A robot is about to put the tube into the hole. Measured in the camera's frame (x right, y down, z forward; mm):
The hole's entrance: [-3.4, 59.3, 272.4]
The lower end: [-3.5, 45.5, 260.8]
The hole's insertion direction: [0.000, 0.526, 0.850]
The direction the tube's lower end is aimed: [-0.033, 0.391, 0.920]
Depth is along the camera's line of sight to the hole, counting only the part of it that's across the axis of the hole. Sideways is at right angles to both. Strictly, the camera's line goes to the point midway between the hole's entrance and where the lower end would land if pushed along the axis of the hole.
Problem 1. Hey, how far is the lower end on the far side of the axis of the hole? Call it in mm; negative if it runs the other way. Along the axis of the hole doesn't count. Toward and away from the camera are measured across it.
6
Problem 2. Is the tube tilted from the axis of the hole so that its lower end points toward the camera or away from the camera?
Away
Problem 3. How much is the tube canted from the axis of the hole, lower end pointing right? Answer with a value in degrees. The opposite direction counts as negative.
-2
